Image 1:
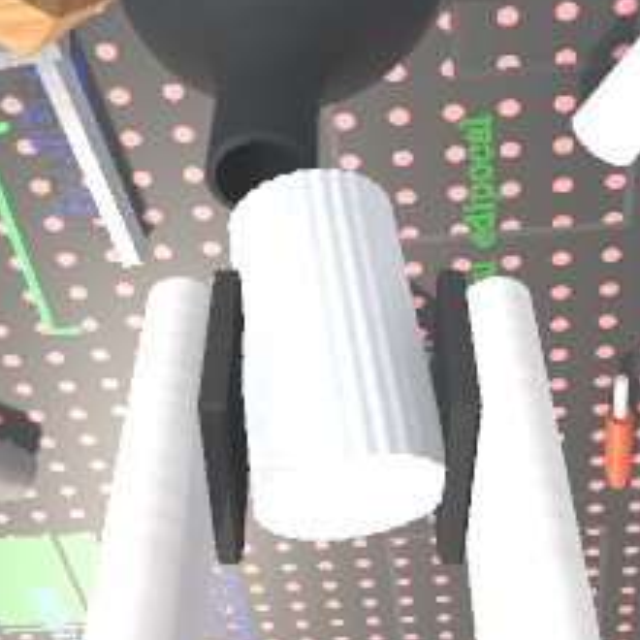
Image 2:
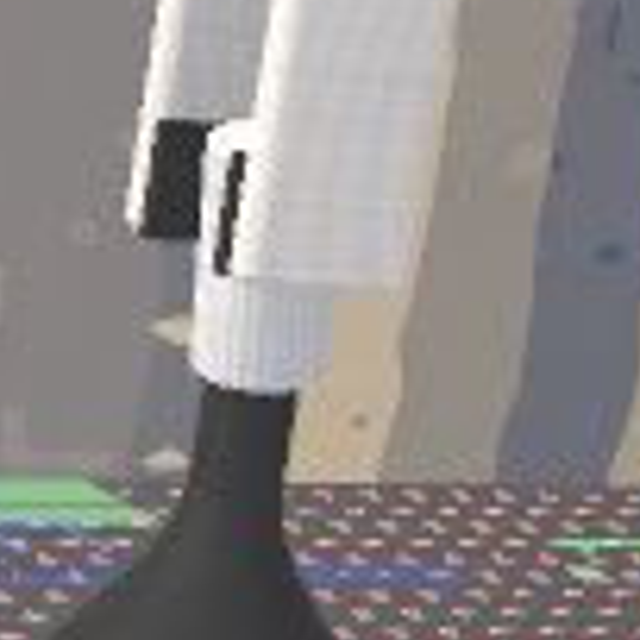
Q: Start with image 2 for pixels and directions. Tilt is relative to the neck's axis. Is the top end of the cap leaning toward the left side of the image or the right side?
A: Left side
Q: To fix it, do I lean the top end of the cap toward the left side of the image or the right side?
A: Right side
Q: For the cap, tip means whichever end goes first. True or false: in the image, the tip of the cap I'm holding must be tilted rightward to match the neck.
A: False
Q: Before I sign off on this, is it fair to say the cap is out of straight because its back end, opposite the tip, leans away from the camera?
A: No
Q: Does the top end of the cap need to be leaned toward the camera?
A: No
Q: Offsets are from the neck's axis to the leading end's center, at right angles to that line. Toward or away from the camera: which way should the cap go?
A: Away from the camera
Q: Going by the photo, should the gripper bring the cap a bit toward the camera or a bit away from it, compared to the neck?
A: A bit away from the camera, 6.0 mm.
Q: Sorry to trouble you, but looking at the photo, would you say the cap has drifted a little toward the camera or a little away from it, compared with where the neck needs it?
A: toward
